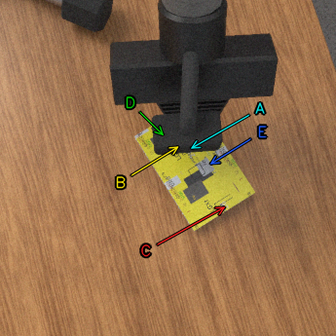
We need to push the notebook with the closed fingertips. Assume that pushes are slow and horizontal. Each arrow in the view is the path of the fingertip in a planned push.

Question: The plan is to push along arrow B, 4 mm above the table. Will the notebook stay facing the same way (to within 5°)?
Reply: No
